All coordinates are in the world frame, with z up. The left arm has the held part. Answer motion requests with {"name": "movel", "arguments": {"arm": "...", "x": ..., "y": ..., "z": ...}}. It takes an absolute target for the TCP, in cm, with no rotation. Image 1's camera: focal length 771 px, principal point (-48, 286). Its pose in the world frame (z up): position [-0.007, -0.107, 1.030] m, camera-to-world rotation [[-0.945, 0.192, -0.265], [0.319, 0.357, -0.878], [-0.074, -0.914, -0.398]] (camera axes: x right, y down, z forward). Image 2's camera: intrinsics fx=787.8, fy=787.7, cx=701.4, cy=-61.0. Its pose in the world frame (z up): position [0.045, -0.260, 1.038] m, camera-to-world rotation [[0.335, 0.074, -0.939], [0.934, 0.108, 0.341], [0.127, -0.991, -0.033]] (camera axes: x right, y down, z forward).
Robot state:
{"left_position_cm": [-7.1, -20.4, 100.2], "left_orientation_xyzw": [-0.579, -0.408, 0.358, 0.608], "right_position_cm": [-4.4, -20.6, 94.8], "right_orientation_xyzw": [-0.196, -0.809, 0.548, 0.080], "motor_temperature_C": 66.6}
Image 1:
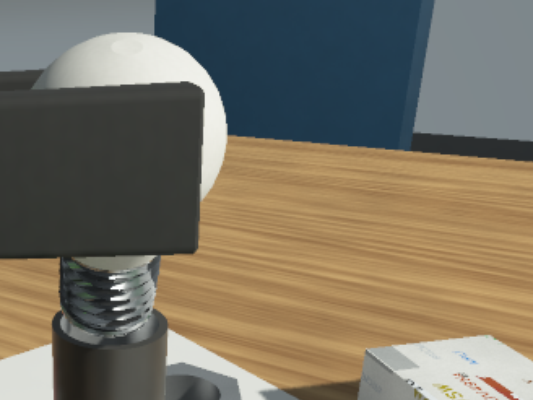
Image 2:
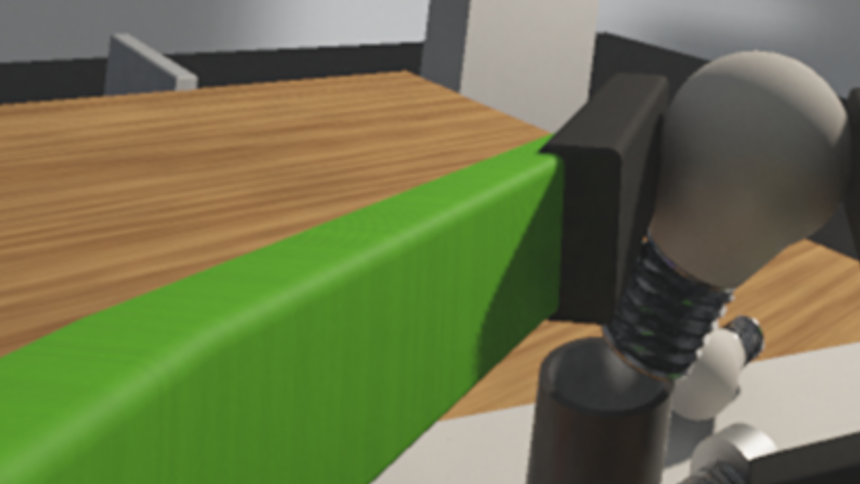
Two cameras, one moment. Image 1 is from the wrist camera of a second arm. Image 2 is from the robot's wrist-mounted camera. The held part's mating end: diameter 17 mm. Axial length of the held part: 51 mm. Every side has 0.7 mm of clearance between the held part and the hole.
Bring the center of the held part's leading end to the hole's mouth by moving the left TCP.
{"name": "movel", "arguments": {"arm": "left", "x": -7.4, "y": -20.8, "z": 99.6}}
